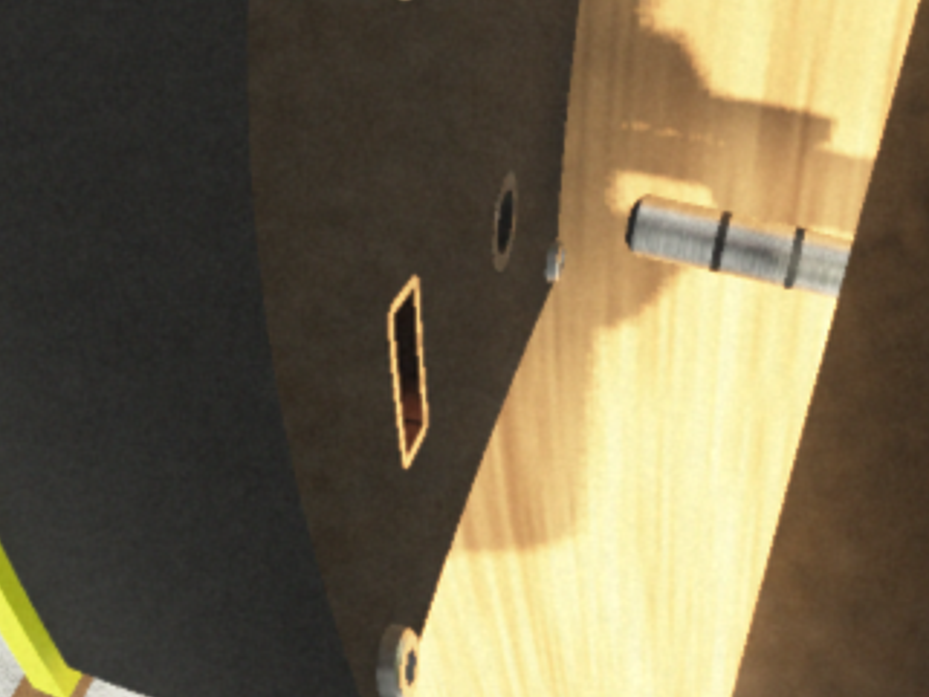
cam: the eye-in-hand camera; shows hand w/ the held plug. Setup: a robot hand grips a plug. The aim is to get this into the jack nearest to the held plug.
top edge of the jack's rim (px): (509, 189)

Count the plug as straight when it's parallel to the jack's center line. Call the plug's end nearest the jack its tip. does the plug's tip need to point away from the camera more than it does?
no

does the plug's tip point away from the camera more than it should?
yes
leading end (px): (631, 222)

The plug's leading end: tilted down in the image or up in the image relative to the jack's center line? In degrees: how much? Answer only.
up, 5°
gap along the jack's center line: 14 mm

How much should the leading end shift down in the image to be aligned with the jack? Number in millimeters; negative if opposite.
2

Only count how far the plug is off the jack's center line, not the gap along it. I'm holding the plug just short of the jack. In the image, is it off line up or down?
up
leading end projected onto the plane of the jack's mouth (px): (502, 206)
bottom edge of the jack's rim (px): (501, 254)
